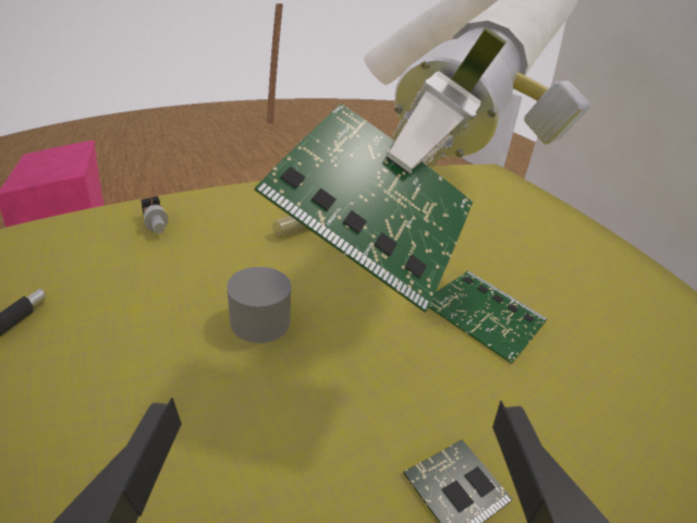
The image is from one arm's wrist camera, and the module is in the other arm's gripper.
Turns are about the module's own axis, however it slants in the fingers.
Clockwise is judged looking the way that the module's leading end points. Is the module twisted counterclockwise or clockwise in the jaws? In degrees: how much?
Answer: counterclockwise, 4 degrees

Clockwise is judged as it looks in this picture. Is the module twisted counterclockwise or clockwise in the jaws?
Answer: clockwise

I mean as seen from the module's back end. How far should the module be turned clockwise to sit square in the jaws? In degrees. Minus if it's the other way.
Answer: 4

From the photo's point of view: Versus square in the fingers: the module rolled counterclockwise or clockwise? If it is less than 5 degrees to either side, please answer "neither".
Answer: neither
